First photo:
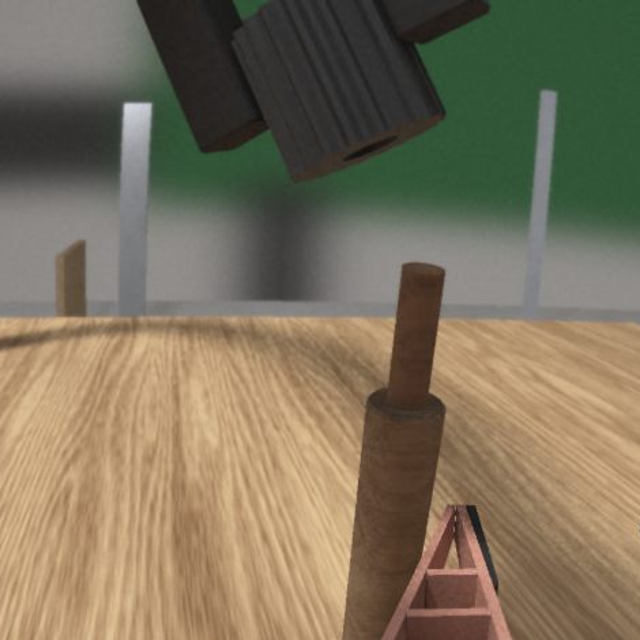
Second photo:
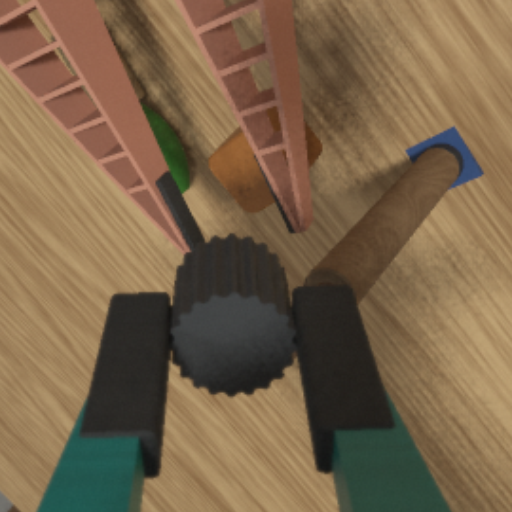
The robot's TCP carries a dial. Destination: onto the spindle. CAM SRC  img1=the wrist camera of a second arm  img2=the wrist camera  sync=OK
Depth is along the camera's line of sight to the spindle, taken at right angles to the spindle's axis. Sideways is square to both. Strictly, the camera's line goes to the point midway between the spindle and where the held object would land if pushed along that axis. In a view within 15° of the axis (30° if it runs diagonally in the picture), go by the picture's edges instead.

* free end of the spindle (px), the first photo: (423, 268)
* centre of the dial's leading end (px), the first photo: (370, 148)
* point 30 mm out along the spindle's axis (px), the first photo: (443, 102)
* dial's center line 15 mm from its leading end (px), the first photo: (325, 51)
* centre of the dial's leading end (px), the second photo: (230, 283)
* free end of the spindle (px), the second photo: (283, 347)
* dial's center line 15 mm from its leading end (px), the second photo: (232, 326)
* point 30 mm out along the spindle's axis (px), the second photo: (219, 421)
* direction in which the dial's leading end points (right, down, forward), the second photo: [0.01, -0.49, 0.87]
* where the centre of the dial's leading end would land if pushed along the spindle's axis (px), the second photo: (283, 234)
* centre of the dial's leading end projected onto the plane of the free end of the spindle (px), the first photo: (354, 312)
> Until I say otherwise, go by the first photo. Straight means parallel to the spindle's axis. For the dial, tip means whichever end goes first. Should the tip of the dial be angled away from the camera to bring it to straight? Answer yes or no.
yes
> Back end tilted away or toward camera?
away
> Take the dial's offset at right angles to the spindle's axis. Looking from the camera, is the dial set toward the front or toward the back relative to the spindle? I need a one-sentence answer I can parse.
It is set toward the front.
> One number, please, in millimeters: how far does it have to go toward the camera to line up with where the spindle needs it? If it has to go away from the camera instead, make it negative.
-29.3 mm
